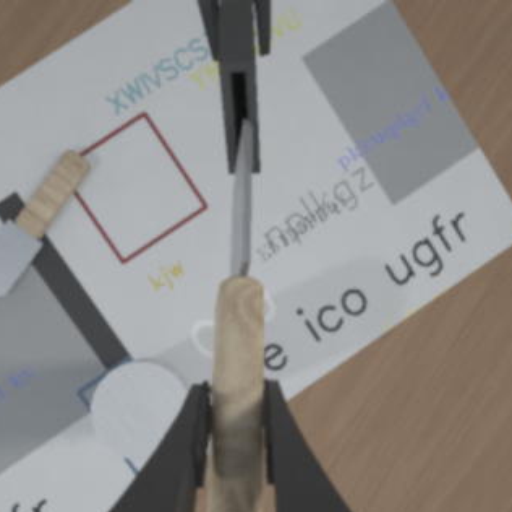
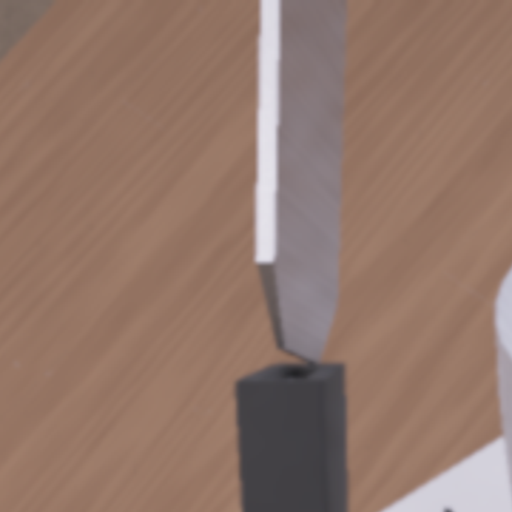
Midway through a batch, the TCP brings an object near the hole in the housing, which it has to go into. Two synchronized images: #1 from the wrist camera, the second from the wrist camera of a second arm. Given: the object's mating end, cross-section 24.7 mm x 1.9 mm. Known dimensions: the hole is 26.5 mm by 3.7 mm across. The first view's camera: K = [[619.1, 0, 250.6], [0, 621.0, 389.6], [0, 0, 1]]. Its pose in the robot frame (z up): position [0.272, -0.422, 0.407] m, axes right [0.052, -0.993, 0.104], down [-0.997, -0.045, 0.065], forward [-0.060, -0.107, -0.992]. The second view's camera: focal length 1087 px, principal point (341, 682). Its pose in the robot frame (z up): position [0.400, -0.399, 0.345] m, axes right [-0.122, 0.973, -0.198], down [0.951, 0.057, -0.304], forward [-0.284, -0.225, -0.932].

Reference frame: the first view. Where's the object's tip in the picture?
(242, 139)
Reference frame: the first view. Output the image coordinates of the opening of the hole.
(241, 122)
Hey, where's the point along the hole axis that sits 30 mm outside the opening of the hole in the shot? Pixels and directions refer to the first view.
(242, 200)
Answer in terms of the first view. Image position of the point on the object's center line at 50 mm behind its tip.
(238, 303)
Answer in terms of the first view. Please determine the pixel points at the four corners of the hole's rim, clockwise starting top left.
(230, 73), (245, 73), (250, 165), (237, 166)
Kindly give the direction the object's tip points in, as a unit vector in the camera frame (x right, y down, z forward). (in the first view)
[0.01, -0.92, 0.39]
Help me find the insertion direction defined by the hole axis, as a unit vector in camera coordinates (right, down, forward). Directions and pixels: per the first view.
[-0.02, -0.84, 0.55]
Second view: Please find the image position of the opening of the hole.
(296, 370)
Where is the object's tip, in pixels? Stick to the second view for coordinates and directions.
(298, 356)
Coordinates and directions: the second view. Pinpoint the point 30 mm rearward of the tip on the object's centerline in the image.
(306, 80)
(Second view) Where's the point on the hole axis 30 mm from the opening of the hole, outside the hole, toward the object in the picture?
(286, 72)
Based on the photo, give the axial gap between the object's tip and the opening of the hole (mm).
1.3 mm
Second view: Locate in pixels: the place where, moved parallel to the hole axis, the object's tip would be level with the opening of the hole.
(299, 368)
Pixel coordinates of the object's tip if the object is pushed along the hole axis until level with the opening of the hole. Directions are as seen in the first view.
(242, 136)
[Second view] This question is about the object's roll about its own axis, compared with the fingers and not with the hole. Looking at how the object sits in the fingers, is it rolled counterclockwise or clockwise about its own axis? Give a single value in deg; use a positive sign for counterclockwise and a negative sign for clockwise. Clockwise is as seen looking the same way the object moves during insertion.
-11
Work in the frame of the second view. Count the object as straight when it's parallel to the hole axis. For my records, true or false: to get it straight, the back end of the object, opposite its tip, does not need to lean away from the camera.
True
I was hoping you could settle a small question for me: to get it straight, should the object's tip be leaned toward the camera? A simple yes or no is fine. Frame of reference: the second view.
No
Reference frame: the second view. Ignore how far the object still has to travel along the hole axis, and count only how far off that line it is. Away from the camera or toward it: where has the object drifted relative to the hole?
Away from it
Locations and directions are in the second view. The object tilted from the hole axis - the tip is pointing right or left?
Left
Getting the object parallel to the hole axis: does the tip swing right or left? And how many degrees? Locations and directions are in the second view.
Right, 3 degrees
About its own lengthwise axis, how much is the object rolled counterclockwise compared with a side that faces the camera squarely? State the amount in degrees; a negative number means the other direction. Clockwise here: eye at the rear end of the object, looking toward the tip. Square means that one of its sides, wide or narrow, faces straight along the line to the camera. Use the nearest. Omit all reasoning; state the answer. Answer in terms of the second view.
-18
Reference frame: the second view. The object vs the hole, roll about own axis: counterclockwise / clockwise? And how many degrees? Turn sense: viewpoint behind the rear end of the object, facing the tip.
Clockwise, 12 degrees
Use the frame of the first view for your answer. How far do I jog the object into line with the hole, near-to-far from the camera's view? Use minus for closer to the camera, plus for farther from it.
-3.9 mm
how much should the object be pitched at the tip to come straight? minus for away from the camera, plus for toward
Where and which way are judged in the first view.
-10°
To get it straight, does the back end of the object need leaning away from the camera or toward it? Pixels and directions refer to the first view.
Toward the camera
